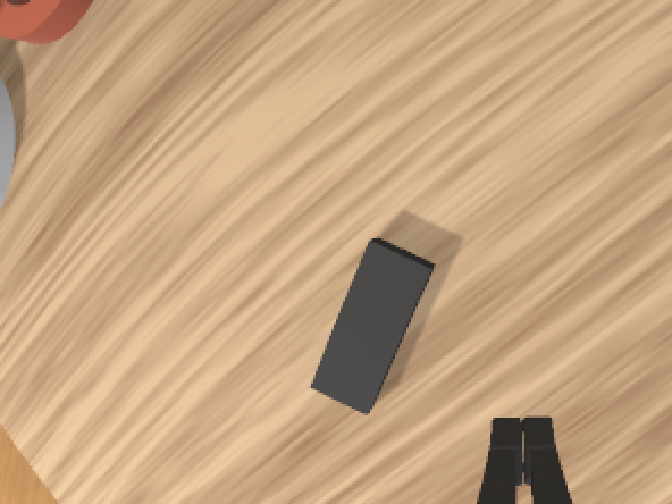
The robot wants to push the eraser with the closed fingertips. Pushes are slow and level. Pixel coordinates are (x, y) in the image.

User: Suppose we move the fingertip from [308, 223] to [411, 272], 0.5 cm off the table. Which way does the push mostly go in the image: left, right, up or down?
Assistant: right

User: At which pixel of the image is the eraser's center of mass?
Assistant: [371, 326]

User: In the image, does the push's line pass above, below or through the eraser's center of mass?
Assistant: Above it

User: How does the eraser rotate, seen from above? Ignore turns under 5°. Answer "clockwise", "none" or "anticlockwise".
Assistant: clockwise
